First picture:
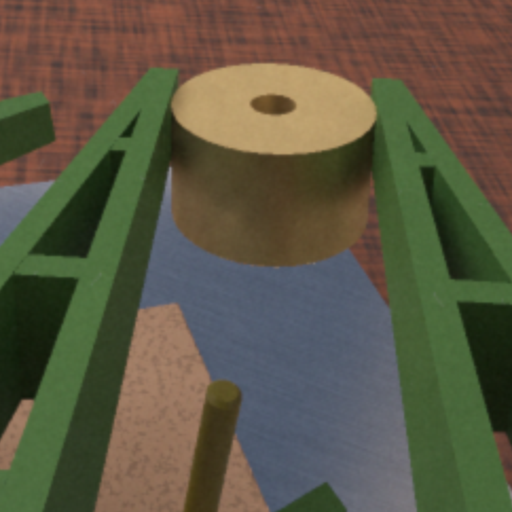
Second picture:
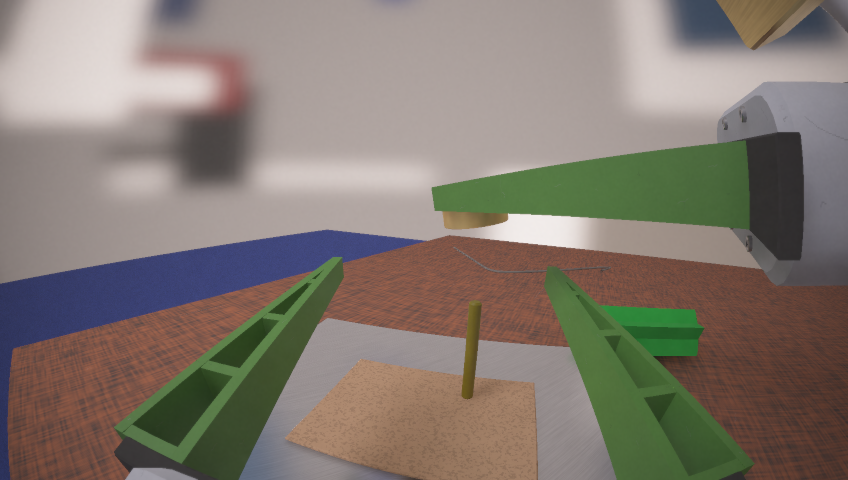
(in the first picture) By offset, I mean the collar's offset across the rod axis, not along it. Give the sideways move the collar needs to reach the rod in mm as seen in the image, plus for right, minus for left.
-1.0 mm

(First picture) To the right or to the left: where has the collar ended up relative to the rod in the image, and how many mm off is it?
To the right, 1.0 mm

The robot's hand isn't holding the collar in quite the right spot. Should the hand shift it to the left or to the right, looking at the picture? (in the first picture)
It should shift it to the left.

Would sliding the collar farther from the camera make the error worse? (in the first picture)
Yes

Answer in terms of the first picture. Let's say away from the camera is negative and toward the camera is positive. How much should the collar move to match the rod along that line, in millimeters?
+3.0 mm

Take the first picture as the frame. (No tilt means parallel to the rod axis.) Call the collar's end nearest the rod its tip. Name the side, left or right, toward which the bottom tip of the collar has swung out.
right

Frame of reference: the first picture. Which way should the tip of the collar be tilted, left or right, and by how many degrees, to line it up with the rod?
Left, 8 degrees

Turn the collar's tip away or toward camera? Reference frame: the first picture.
away
